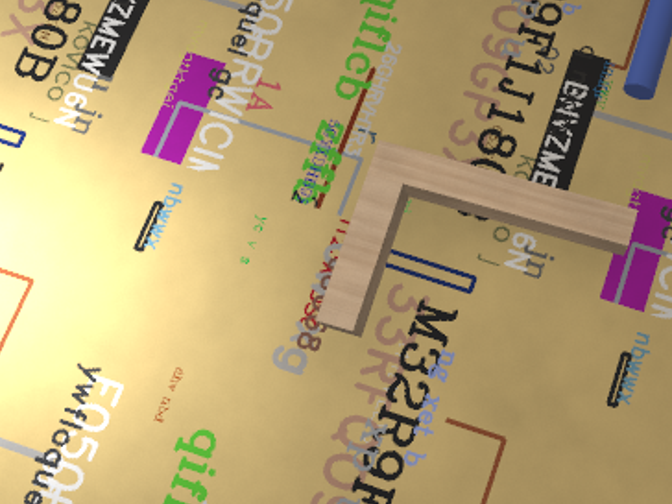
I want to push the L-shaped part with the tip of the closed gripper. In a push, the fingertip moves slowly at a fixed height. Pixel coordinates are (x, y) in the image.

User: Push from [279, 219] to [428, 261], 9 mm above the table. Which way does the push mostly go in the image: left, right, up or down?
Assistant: right

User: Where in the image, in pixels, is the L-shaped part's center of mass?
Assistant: [452, 219]

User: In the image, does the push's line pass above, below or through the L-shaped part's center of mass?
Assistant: Below it

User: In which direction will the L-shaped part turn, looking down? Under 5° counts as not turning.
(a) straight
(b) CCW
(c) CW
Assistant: b
